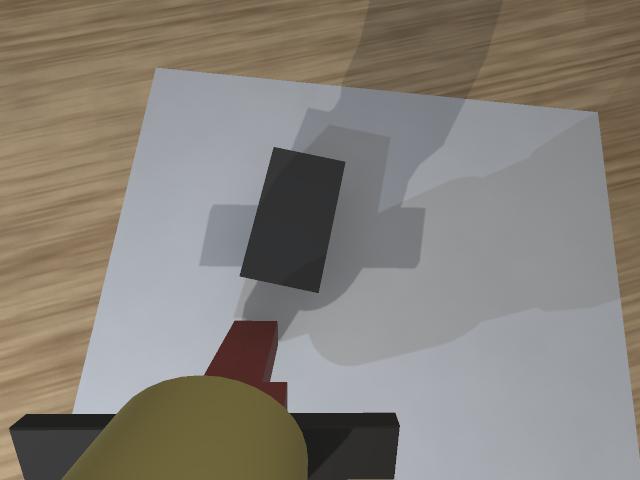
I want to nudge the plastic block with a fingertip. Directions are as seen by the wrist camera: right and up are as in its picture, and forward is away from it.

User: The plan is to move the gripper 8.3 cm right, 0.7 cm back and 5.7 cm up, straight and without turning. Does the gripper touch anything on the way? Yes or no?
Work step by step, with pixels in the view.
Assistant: Path of the gripper's tip: [256, 332] to [395, 239]
Height above the table: 0.5 cm to 2.4 cm
After 3.1 cm, a finger hits the plastic block at [317, 292].
Answer: Yes
